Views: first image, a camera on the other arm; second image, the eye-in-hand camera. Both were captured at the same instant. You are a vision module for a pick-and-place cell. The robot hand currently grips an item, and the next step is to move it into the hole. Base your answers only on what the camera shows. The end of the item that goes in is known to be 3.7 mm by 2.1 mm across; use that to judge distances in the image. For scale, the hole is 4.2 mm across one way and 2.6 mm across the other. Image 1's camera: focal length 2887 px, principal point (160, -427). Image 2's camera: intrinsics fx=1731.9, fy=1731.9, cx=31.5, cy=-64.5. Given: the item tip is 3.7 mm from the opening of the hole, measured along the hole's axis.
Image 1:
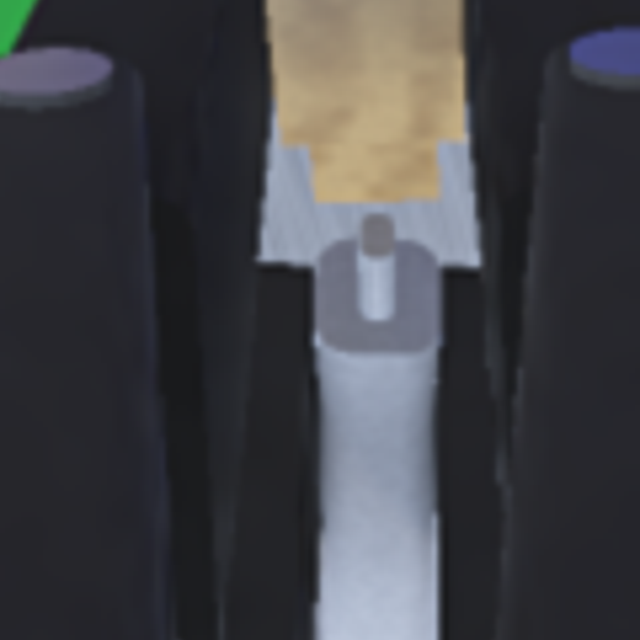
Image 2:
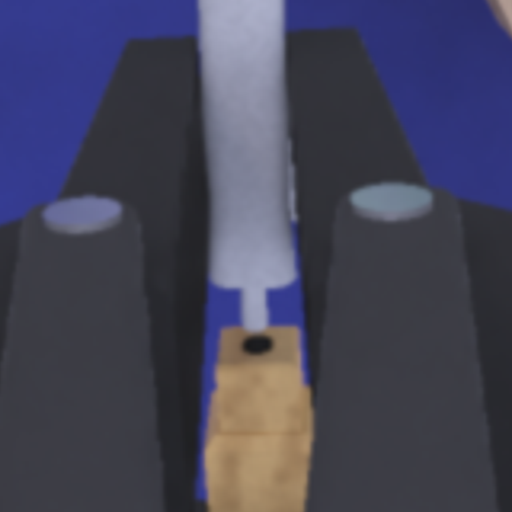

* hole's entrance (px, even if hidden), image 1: (375, 146)
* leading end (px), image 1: (377, 235)
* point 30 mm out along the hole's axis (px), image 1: (394, 446)
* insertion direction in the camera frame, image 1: [-0.09, -0.77, -0.63]
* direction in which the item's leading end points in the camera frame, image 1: [-0.05, -0.80, -0.59]
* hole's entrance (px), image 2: (257, 344)
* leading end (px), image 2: (254, 322)
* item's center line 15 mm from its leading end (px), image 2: (247, 162)
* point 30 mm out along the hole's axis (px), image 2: (231, 22)
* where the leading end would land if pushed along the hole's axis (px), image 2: (257, 361)
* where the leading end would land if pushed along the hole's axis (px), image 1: (374, 194)
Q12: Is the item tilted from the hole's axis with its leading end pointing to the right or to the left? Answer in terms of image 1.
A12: right
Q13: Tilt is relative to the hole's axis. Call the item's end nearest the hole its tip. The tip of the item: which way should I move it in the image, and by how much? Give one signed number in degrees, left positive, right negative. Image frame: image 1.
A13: 2°
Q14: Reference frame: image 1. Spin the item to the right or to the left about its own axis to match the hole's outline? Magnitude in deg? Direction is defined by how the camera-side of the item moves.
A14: 3° right
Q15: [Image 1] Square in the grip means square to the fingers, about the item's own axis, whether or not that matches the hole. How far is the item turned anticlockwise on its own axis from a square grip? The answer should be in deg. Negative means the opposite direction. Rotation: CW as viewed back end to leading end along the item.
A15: 0
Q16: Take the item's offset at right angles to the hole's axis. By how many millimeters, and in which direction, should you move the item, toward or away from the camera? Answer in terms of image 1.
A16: 3.5 mm away from the camera
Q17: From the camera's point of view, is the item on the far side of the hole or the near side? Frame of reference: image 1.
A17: The near side
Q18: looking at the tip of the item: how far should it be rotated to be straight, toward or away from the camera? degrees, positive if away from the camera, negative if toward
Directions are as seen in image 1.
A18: -3°
